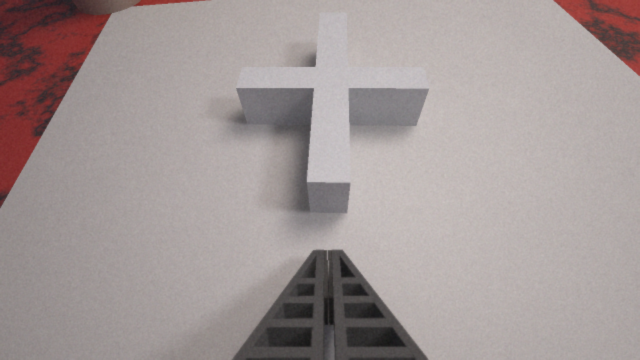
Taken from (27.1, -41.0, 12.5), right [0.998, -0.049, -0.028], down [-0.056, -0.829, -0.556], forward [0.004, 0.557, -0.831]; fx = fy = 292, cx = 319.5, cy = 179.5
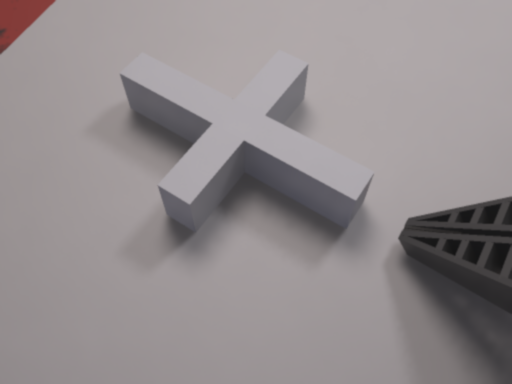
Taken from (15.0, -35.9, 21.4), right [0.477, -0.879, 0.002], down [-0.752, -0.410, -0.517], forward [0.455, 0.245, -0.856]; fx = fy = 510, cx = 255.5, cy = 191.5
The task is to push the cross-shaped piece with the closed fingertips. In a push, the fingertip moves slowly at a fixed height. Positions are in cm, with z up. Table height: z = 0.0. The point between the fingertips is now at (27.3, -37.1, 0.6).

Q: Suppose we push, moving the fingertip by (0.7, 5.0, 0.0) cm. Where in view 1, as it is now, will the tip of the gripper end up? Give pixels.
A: (336, 164)

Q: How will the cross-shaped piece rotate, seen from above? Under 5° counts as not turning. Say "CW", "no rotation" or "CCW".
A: no rotation

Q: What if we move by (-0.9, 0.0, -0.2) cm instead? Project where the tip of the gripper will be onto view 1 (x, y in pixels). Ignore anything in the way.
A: (307, 264)

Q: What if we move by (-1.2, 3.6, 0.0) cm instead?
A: (298, 188)

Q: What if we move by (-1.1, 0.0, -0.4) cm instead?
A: (301, 267)
